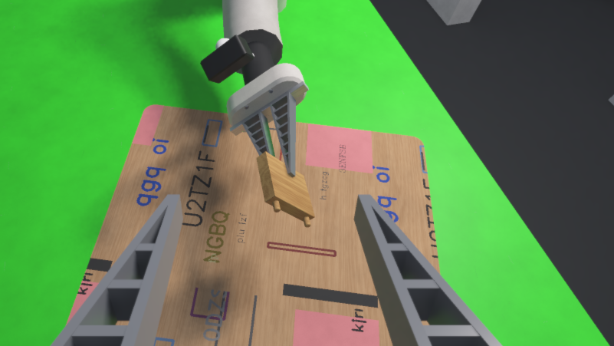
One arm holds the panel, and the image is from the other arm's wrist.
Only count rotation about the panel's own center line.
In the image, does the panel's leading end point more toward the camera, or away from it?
Toward

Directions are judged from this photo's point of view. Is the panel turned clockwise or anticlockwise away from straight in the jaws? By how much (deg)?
Anticlockwise, 7°

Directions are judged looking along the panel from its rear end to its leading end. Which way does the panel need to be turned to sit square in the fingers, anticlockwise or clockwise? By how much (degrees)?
Anticlockwise, 7°
